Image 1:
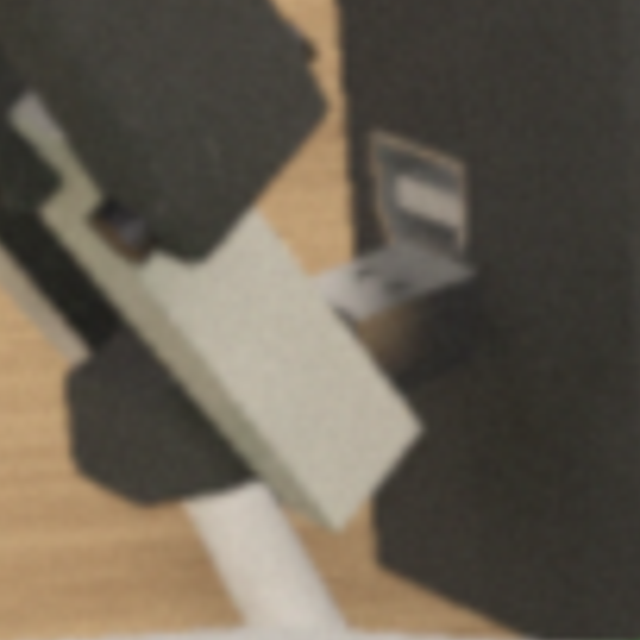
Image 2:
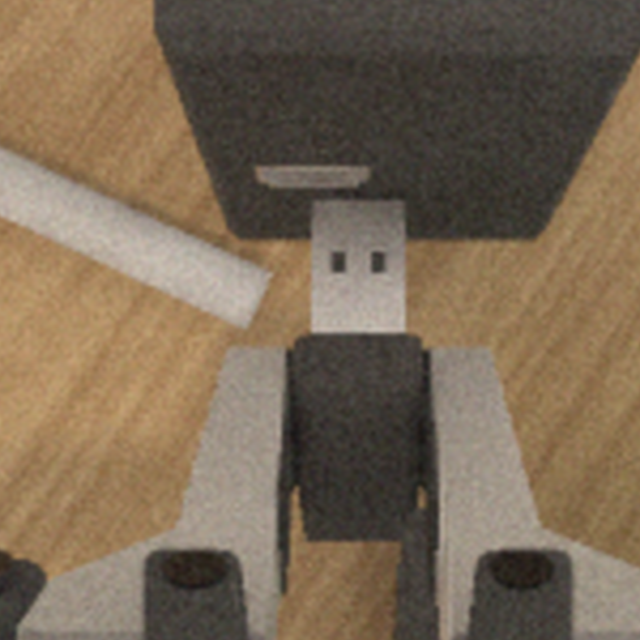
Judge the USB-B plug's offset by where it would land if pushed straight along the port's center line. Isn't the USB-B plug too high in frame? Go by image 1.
No
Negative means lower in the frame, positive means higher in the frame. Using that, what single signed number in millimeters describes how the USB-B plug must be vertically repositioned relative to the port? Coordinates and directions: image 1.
+7.1 mm
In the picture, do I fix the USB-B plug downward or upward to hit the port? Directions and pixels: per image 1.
Fix it upward in the picture.
